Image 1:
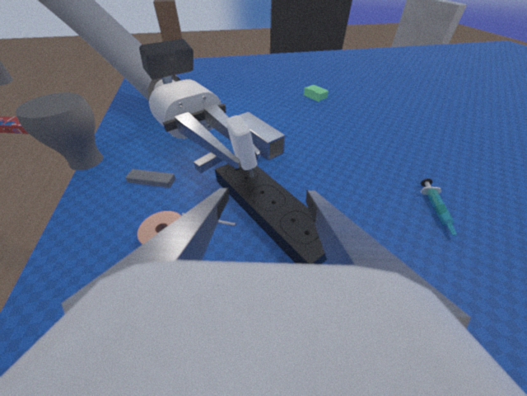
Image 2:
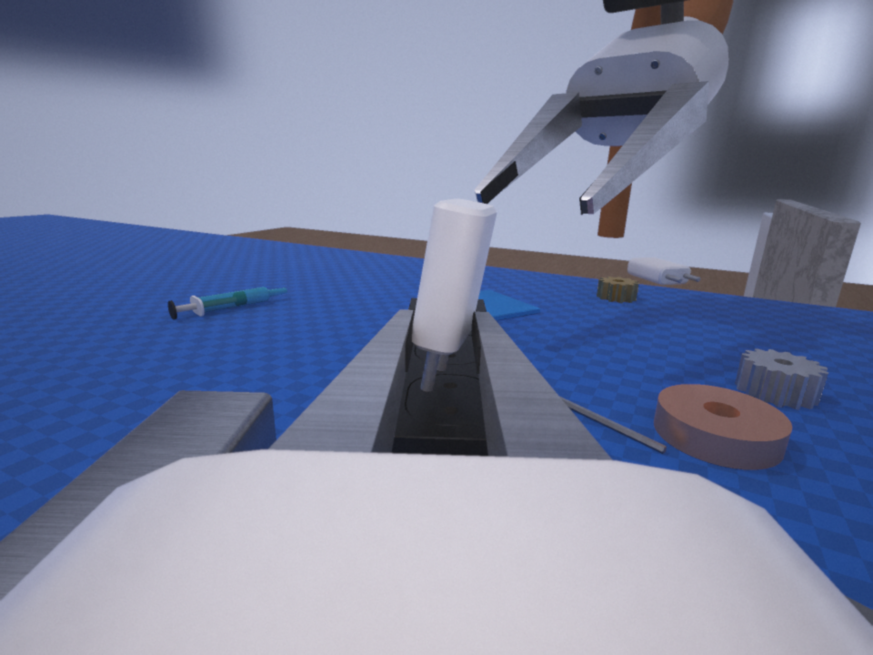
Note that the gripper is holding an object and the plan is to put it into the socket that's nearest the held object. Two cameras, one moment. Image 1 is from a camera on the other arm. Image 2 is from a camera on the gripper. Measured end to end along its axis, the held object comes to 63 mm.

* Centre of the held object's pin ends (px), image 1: (248, 171)
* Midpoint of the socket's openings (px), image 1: (241, 173)
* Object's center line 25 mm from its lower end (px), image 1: (244, 154)
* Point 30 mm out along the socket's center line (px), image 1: (240, 152)
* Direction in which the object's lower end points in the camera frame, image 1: [0.13, 0.63, 0.77]
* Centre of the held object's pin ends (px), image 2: (433, 379)
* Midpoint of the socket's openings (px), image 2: (450, 397)
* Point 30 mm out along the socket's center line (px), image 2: (452, 316)
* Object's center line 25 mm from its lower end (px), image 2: (446, 314)
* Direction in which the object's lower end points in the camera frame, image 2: [-0.18, 0.93, 0.33]
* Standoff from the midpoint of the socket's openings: 4 mm
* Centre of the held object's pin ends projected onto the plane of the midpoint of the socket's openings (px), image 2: (433, 389)
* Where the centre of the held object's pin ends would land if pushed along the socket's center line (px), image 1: (248, 173)
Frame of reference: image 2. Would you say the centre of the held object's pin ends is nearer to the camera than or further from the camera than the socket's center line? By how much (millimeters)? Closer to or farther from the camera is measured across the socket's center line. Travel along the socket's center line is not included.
6 mm further
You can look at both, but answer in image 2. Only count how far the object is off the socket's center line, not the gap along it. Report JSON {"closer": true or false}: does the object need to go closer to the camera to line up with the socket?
{"closer": true}
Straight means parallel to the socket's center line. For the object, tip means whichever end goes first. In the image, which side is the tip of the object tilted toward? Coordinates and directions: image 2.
Left
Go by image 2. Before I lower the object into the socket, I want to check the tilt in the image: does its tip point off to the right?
No
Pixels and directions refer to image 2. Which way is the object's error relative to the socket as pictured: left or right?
Left
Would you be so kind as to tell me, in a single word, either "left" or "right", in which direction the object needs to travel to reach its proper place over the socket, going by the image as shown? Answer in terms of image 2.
right
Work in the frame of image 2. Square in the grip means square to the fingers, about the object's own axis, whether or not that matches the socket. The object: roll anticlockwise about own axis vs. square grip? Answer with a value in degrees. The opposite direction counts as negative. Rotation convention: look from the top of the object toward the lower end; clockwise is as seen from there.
-14
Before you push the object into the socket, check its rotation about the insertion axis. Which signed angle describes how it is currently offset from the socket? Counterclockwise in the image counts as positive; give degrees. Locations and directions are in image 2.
-14°
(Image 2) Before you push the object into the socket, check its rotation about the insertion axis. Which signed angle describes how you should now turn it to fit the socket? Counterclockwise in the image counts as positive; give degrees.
+14°
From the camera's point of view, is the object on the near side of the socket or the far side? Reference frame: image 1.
The near side.
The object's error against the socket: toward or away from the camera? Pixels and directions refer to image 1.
Toward
